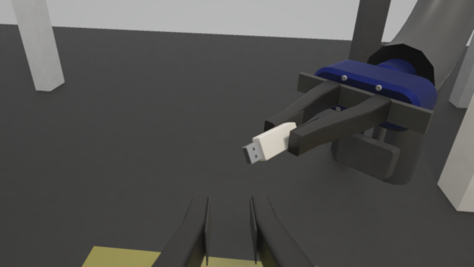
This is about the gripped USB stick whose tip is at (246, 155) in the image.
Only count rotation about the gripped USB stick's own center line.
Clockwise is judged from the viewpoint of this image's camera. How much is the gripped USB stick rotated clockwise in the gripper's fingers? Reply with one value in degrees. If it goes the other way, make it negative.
-28.5
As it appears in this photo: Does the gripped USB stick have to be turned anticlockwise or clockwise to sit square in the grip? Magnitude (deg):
Clockwise, 28.5 deg
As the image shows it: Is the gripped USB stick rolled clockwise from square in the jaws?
No
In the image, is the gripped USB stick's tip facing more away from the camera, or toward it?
Toward
